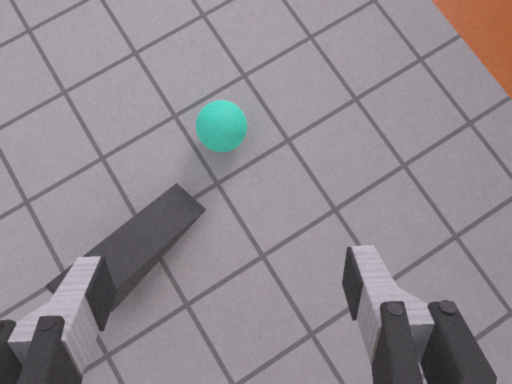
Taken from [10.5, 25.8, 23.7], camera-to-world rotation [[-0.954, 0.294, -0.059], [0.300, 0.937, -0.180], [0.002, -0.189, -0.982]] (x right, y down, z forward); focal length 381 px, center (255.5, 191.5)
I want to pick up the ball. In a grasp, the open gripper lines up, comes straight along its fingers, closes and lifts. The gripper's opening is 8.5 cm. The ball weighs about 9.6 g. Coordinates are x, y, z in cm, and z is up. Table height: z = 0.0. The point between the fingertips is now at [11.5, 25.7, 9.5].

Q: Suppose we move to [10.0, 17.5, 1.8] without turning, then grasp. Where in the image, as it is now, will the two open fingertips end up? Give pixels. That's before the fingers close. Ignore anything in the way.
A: [150, 132] and [291, 126]

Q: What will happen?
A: It's held firmly, and lifts cleanly.

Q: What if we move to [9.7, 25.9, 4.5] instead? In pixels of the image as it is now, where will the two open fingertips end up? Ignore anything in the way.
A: [183, 265] and [355, 258]

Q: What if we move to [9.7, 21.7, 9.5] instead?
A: [131, 161] and [351, 153]

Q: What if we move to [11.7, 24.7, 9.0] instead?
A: [102, 251] and [325, 242]

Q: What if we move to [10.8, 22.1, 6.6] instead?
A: [131, 192] and [317, 184]

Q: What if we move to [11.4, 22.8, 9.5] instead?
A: [95, 201] and [320, 192]

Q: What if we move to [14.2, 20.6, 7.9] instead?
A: [35, 176] and [235, 168]

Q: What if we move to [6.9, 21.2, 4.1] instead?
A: [212, 164] and [372, 158]
